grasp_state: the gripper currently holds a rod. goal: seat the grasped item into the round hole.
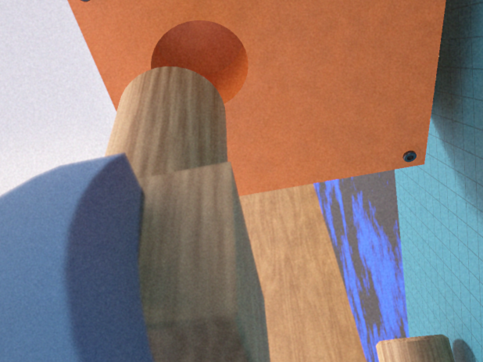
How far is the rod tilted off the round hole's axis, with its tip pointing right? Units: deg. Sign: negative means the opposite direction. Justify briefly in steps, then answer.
Tip at (172, 114)
50 mm back along its center line: (156, 248)
If it were straight, that would be at (161, 260)
The difference has a component of 4.6 px left
At about 5.11 px/mm, that's 4.6 / 5.11 = 0.9 mm
Its tail end leans asin(0.9 / 50) = 1° that way, so its tip points right
Answer: 1
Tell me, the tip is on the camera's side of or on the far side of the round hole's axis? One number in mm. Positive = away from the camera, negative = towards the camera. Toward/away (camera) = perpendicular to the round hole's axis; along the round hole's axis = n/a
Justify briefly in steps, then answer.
Tip at (172, 114), round hole at (199, 68)
Gap along the axis ≈ 21.6 mm
Pushed straight in, it lands at (175, 73)
Its miss has a component of 5.8 px away from the camera
Scale that way ≈ 3.05 px/mm
Offset = 5.8 / 3.05 = 1.9 mm
Answer: 1.9
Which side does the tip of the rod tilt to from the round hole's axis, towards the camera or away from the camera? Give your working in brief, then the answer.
If it were straight, the rod would be seen about 34° from end-on
It's seen about 31° from end-on
Its tail end leans 34 - 31 = 3° towards the camera, so its tip points away from the camera
Answer: Away
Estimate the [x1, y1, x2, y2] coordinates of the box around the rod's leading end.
[125, 70, 219, 153]
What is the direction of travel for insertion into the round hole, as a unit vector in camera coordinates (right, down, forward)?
[0.02, -0.73, 0.68]
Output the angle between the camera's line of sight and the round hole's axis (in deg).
29
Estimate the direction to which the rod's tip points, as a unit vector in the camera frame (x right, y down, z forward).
[0.03, -0.68, 0.73]
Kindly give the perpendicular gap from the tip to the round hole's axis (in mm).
7.3
